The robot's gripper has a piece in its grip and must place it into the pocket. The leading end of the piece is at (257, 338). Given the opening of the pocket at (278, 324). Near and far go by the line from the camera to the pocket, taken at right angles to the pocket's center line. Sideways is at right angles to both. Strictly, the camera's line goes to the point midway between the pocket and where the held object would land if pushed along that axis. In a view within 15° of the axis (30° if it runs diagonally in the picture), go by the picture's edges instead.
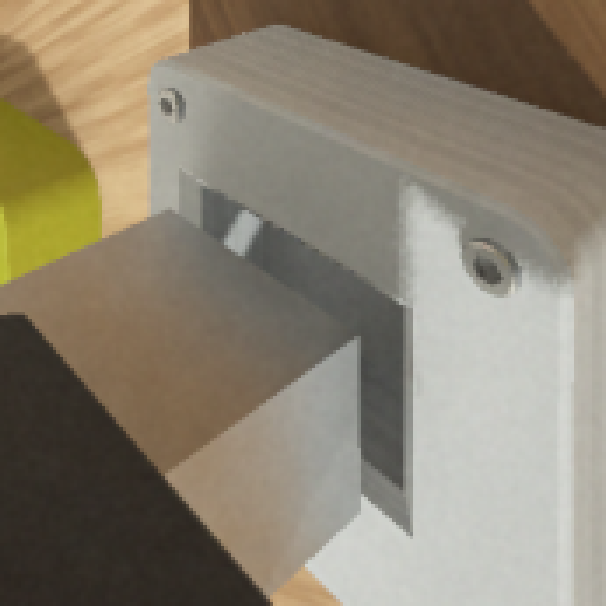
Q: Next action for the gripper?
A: It's lined up and straight, so slide it straight in.
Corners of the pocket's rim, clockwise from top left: (189, 188), (392, 313), (393, 502), (191, 333)
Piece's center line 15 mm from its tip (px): (160, 400)
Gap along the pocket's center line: 3.6 mm
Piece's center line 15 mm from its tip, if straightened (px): (160, 400)
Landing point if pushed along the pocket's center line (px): (278, 324)
